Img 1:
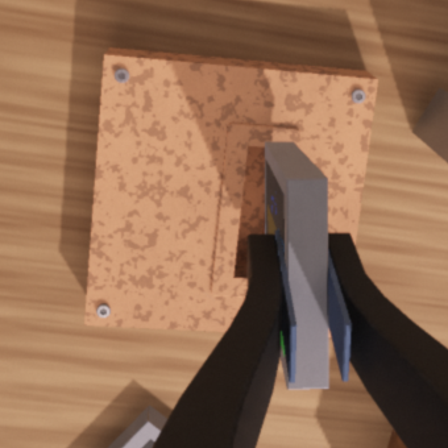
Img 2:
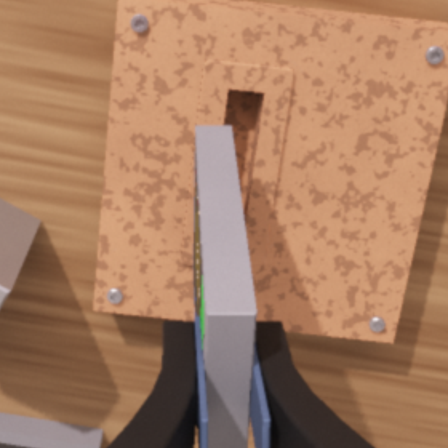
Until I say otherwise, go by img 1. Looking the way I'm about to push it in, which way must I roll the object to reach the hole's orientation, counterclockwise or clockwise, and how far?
Clockwise, 6°.
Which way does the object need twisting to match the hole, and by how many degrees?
Clockwise, 6°
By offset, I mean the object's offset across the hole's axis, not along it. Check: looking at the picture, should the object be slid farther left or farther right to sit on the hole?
Farther left
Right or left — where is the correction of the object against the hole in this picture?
Left
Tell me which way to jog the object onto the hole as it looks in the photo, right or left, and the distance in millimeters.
Left, 7 millimeters
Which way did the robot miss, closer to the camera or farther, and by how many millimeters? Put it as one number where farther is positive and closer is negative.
-2 mm
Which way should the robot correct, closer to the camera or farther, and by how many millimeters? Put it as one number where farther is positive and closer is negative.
+2 mm
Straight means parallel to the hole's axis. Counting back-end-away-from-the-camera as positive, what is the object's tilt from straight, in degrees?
-10 degrees
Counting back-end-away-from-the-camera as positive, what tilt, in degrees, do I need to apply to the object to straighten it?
10 degrees
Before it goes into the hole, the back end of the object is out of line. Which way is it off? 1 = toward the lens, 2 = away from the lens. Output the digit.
1
